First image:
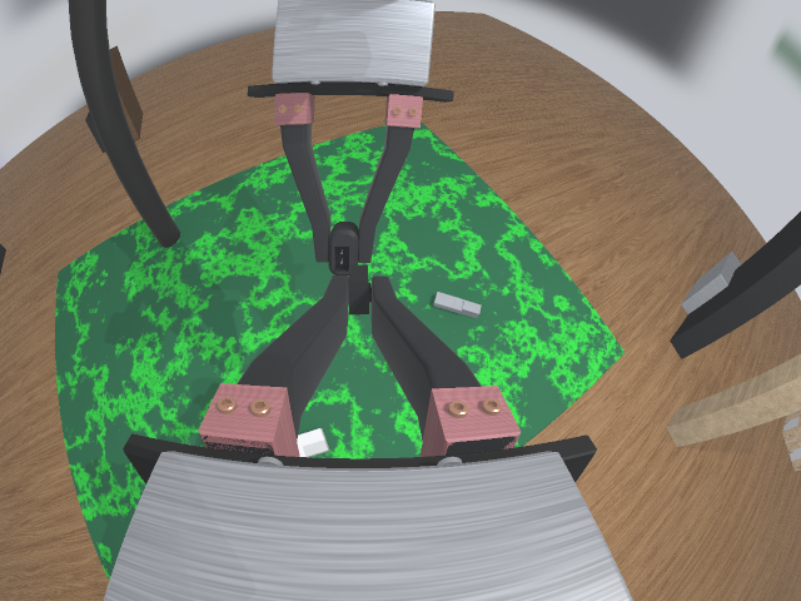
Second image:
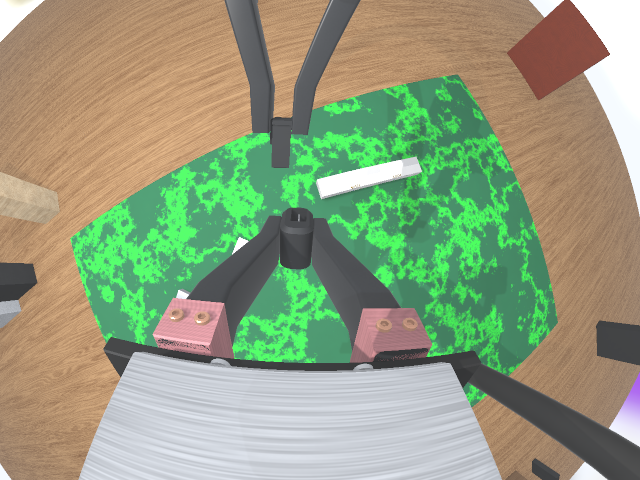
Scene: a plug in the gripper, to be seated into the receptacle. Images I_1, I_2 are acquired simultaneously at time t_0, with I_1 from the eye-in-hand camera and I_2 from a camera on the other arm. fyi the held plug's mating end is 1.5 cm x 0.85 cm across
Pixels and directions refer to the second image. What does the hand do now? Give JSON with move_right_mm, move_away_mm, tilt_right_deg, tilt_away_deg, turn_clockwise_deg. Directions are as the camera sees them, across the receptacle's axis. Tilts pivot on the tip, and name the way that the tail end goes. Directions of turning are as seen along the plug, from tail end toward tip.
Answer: {"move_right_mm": 10.8, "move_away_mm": -1.1, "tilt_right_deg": 0, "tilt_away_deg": 0, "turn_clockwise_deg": 2}
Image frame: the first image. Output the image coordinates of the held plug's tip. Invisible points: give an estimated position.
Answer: (359, 278)
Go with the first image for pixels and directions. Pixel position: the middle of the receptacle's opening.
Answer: (341, 259)
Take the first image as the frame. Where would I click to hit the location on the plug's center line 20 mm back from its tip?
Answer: (358, 295)
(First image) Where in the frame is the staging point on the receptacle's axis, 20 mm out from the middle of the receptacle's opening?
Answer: (339, 271)
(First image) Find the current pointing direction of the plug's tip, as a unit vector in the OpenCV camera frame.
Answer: [-0.10, -0.43, 0.90]
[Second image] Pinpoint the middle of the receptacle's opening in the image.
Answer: (299, 214)
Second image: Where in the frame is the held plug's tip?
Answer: (280, 163)
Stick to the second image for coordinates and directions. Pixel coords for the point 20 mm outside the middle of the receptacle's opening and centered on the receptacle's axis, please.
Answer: (301, 180)
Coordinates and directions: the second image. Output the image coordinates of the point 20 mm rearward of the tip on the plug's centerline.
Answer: (282, 125)
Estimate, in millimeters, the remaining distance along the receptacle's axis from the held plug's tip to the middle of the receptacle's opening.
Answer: 27.9 mm
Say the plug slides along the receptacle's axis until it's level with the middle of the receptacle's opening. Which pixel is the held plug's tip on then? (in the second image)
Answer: (279, 213)
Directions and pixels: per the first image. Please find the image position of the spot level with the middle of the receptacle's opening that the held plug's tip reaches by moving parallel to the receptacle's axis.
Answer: (360, 260)
